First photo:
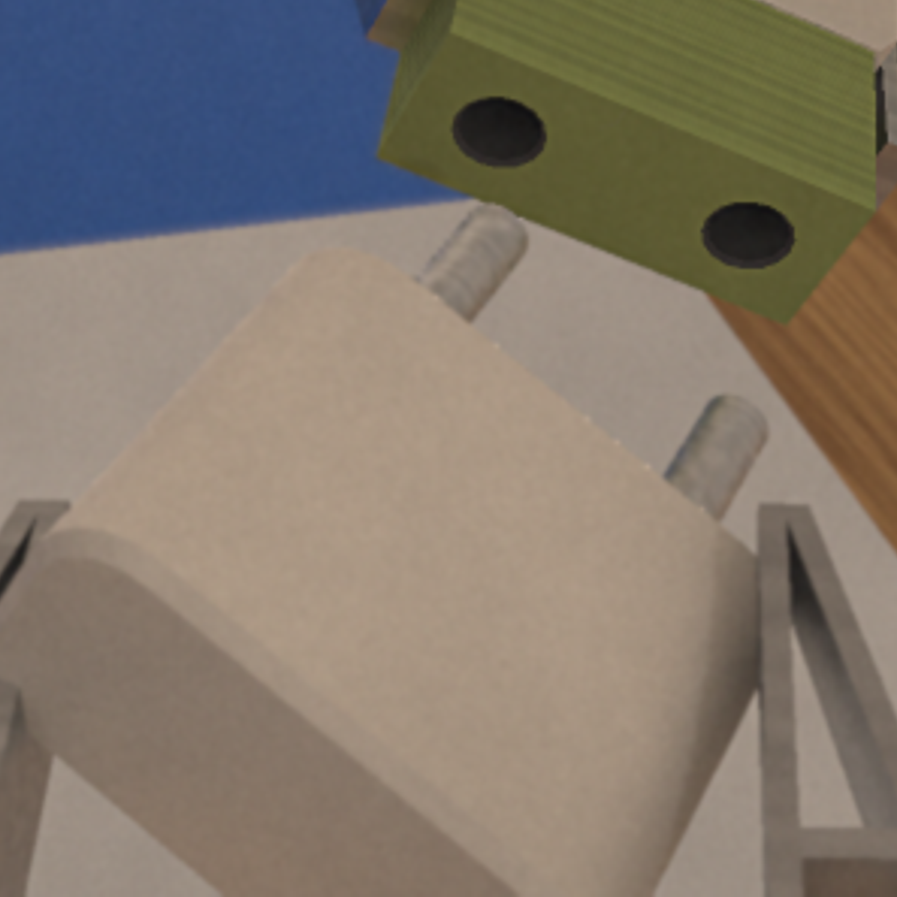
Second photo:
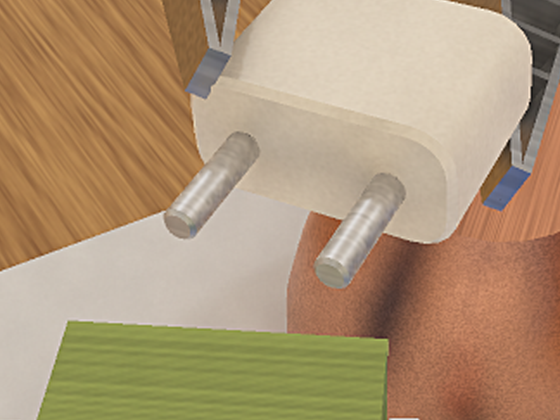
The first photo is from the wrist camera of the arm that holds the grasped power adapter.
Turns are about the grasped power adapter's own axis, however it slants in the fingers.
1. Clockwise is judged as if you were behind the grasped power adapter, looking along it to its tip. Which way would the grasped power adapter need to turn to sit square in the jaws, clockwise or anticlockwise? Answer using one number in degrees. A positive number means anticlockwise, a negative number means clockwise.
31.5

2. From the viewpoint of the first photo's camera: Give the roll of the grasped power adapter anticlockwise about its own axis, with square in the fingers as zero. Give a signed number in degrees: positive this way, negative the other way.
-31.5

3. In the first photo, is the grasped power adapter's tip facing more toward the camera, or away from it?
away

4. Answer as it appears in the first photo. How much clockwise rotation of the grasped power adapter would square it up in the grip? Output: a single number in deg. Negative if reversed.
-31.5

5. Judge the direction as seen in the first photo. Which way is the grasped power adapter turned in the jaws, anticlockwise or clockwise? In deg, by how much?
clockwise, 31.5 degrees
